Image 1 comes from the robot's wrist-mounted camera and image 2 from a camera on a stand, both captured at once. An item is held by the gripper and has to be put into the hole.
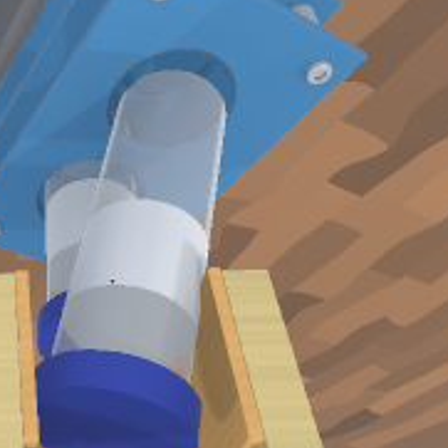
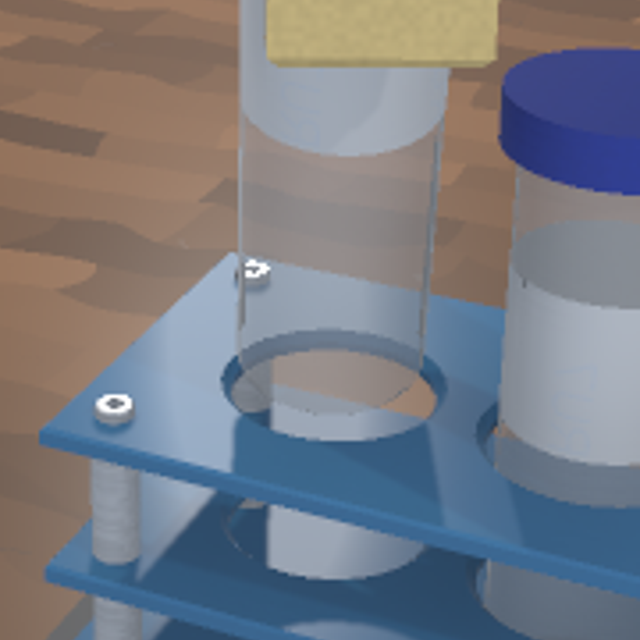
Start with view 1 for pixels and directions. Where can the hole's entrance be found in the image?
[170, 105]

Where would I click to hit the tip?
[171, 114]

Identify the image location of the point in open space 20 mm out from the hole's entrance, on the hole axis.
[183, 182]

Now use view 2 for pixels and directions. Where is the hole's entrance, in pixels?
[334, 382]

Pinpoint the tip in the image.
[329, 356]

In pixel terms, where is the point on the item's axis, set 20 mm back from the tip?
[337, 201]

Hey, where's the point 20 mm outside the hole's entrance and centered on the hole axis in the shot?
[340, 205]

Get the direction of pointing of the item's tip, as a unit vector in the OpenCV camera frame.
[-0.01, 0.80, 0.60]

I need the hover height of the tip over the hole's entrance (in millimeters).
3 mm

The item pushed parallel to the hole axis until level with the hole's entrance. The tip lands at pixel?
[328, 384]

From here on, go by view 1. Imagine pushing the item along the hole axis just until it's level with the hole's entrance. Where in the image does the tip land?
[169, 102]

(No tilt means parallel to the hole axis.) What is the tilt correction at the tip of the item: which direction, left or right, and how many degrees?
Left, 13°

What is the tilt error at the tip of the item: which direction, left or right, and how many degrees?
Right, 13°

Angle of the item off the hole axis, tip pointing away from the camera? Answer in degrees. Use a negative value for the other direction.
+5

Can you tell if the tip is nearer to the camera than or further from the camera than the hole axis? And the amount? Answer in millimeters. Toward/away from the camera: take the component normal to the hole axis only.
Nearer, 1 mm

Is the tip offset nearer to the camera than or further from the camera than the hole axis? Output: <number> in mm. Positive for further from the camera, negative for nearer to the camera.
-1

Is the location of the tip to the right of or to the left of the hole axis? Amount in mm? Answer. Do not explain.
0 mm
